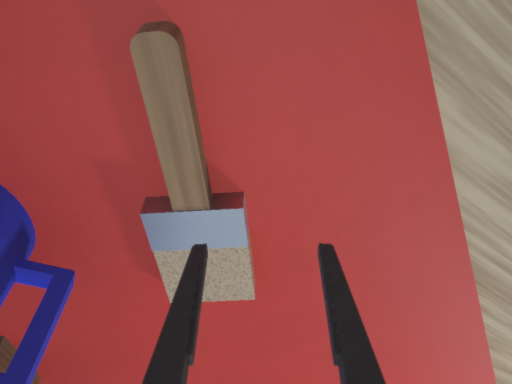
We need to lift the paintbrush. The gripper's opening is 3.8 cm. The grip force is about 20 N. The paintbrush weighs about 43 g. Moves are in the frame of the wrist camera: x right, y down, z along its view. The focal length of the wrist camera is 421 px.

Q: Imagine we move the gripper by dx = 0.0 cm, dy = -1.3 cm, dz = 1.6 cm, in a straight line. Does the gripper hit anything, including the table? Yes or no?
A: No
